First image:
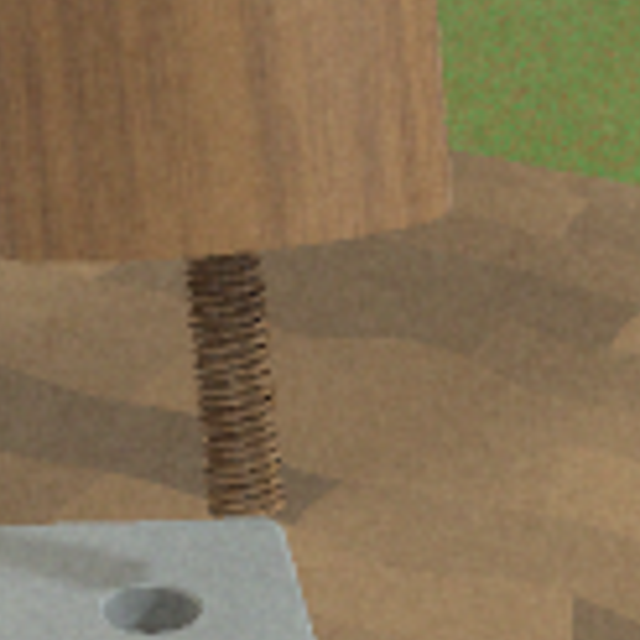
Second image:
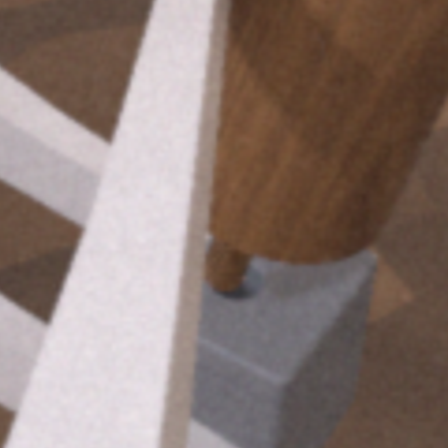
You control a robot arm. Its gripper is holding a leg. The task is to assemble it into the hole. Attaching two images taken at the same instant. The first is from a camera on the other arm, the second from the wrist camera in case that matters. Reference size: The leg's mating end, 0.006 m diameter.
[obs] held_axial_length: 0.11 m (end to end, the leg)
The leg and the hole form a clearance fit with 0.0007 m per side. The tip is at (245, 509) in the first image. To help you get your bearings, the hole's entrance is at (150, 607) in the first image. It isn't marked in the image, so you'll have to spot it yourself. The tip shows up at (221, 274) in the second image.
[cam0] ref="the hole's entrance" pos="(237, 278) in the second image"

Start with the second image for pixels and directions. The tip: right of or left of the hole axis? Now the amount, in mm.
2.2 mm left
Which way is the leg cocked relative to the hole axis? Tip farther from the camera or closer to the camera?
Farther
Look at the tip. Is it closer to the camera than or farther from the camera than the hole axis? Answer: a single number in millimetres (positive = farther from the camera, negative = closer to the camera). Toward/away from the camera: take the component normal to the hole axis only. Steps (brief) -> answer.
The second image: tip at (221, 274), hole at (237, 278)
The first image: tip at (245, 509), hole at (150, 607)
Let g be the gap along the axis, d the offset away from the second image's camera, and s the offset to the right in the second image
s ≈ -2.2 mm
In the second image it looks 0.3 mm out along the axis: 0.71 g + 0.7 d + 0.01 s = 0.3
In the first image it looks 7.3 mm out along the axis: 0.87 g - 0.26 d + 0.42 s = 7.3
Solving: g = 7.4 mm, d = -7.0 mm
Answer: -7.0
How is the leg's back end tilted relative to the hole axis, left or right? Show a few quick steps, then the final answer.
Tip at (221, 274)
30 mm back along its center line: (297, 107)
If it were straight, that would be at (241, 92)
The difference has a component of 57.4 px right
At about 8.08 px/mm, that's 57.4 / 8.08 = 7.1 mm
Its back end leans asin(7.1 / 30) = 14° that way, so its tip points left
Answer: Right
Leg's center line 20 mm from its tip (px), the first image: (221, 237)
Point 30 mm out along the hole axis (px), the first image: (150, 220)
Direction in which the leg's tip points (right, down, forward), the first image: [0.10, 0.95, 0.29]
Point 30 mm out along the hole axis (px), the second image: (258, 106)
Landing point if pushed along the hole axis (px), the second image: (216, 315)
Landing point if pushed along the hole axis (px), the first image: (243, 596)
